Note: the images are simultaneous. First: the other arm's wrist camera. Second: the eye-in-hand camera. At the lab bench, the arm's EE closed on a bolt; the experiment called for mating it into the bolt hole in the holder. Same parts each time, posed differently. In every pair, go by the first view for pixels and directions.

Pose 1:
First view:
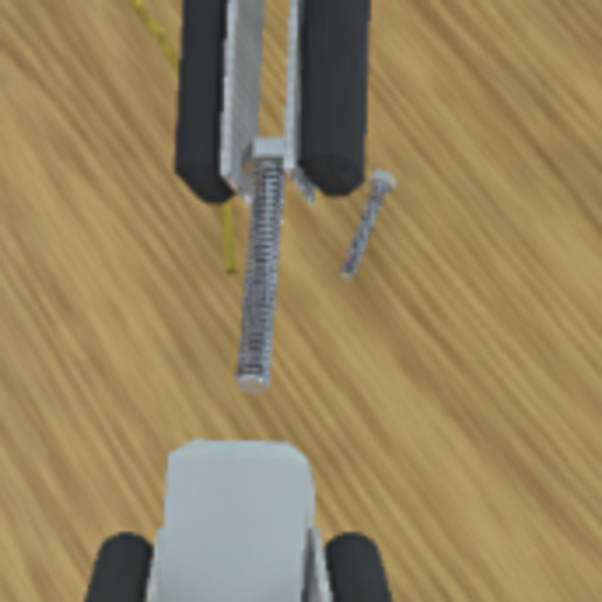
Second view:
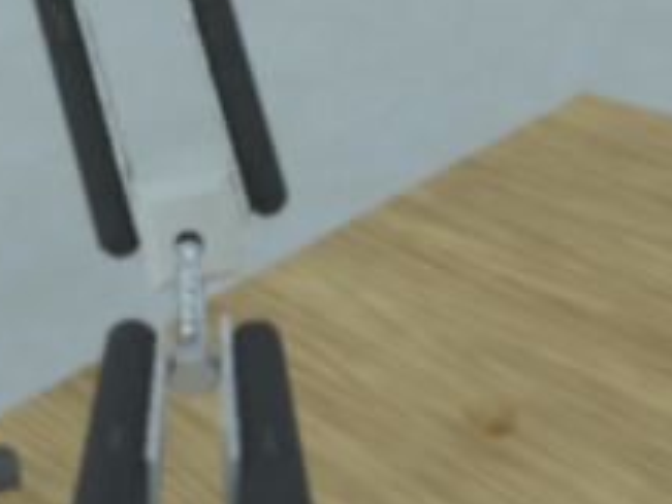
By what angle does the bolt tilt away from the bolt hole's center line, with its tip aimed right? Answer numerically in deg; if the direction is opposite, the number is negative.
-1.5

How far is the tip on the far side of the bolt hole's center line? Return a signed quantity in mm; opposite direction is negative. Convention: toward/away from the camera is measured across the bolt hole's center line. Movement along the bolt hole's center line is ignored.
-1.4
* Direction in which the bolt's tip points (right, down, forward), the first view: [-0.08, 0.92, -0.40]

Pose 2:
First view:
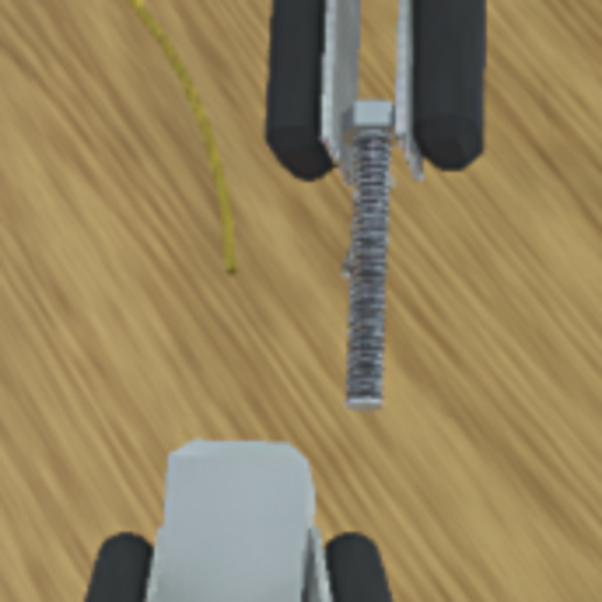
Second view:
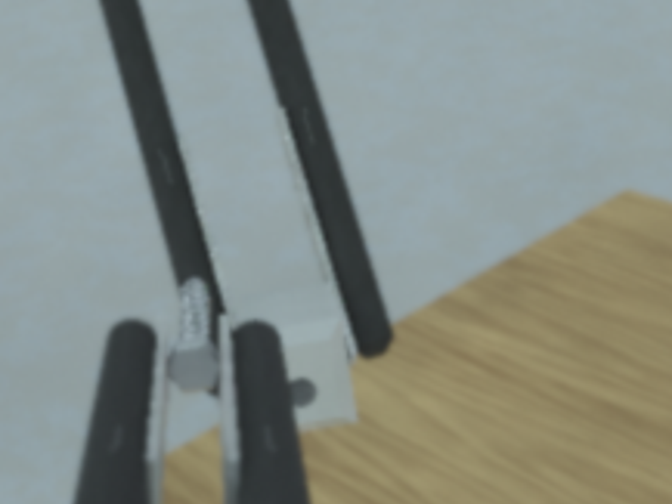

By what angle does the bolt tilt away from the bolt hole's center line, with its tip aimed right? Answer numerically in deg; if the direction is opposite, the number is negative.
0.0

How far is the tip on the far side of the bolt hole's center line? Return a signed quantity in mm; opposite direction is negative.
-19.5
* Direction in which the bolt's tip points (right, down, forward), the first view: [-0.05, 0.97, -0.22]
